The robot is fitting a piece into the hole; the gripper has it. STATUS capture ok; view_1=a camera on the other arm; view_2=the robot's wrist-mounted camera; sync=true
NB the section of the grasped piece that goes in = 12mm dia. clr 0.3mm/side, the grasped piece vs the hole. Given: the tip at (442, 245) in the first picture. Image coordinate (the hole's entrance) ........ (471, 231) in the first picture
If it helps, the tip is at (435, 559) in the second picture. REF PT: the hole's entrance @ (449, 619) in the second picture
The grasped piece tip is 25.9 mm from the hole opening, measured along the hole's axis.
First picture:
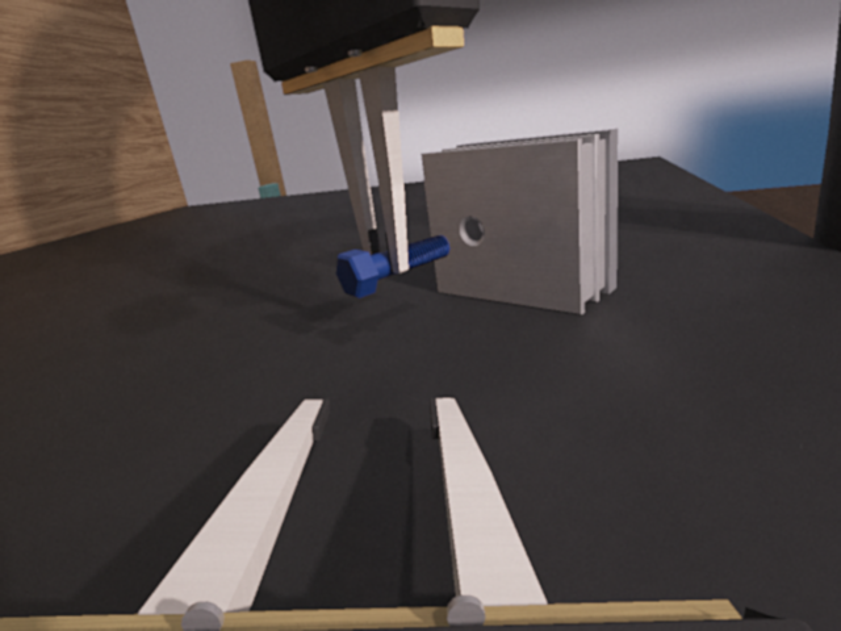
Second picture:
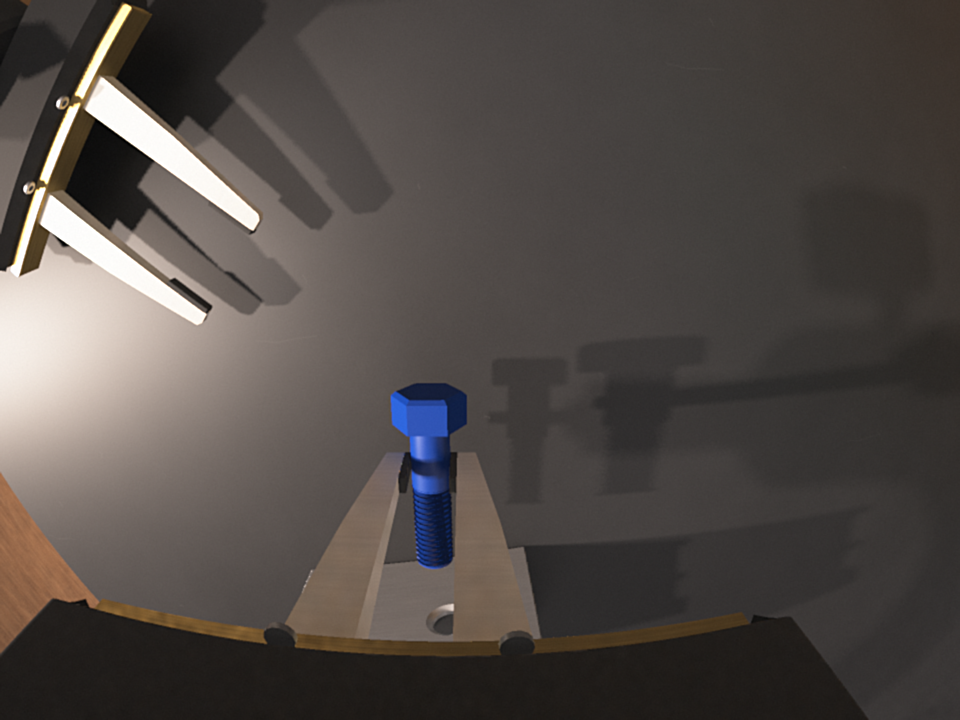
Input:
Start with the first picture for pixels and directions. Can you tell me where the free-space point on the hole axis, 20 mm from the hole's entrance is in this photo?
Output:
(449, 240)
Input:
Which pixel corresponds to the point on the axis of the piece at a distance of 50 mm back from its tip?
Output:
(360, 272)
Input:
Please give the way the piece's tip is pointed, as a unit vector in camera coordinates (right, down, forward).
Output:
[0.75, -0.31, 0.58]
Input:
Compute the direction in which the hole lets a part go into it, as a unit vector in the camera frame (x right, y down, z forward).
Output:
[0.65, -0.35, 0.68]
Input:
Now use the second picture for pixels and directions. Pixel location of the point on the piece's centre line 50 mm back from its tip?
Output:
(429, 416)
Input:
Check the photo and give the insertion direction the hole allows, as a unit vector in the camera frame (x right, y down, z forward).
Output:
[0.15, 0.96, 0.23]
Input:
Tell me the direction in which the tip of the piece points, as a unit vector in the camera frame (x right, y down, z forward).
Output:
[0.00, 0.97, 0.24]
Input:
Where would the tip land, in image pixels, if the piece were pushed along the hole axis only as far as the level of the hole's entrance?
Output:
(449, 616)
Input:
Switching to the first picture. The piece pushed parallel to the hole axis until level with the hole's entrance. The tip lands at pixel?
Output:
(472, 233)
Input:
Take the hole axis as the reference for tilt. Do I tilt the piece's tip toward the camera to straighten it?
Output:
No.
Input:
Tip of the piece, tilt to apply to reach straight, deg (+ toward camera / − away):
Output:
-8°
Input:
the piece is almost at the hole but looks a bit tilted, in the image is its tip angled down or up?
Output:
its tip is angled down.
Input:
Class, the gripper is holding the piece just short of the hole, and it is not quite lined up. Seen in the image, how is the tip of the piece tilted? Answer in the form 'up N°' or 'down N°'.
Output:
down 4°
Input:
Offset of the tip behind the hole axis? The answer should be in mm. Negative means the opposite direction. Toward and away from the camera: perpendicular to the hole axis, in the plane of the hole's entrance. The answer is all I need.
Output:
0.5
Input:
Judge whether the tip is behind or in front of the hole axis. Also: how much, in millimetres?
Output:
behind, 0.5 mm
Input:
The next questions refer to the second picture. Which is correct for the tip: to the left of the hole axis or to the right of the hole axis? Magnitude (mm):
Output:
right, 0.3 mm
